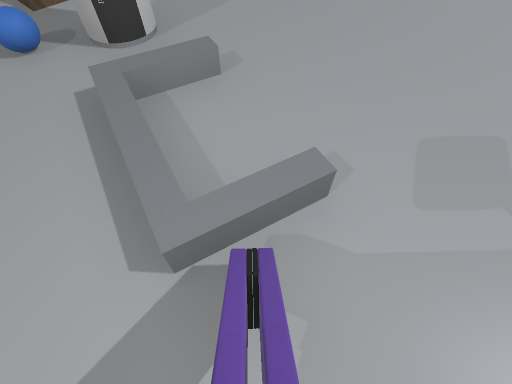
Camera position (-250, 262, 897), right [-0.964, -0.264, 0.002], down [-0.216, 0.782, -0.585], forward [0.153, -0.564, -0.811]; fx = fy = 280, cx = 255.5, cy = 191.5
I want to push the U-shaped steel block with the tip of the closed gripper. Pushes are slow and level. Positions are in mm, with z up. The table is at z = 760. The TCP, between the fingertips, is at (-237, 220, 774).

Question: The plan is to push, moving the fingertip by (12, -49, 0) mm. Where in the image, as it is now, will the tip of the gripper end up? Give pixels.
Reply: (254, 183)

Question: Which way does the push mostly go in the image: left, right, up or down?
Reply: up

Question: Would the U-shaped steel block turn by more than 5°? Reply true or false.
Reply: true

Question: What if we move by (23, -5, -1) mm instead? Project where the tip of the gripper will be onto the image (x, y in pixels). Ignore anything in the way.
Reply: (208, 250)
